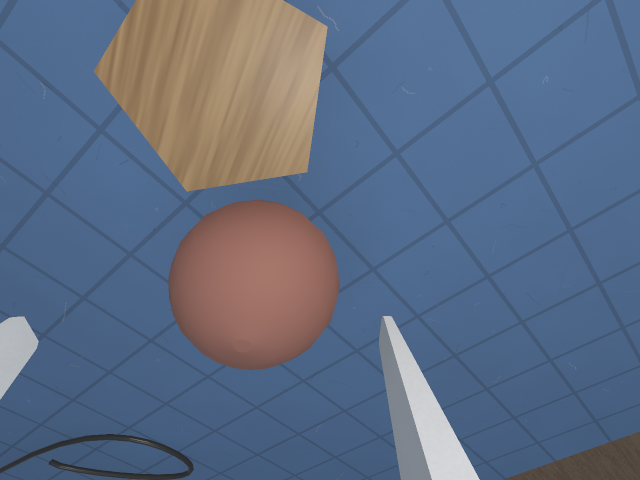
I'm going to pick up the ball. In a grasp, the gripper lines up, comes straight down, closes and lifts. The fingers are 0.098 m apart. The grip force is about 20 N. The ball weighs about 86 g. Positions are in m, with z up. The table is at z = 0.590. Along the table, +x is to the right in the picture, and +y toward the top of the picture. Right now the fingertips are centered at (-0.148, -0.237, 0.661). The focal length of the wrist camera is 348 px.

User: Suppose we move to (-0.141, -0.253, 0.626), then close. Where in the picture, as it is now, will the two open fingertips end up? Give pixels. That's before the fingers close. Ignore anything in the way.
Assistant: (132, 292) and (381, 292)

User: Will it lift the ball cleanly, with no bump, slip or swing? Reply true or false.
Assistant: true

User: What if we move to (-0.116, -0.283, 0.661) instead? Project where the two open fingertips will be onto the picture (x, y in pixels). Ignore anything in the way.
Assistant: (180, 424) and (458, 422)

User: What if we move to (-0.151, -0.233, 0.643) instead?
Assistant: (56, 279) and (362, 279)

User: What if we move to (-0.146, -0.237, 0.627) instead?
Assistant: (102, 260) and (370, 260)

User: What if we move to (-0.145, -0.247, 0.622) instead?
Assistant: (121, 276) and (371, 275)
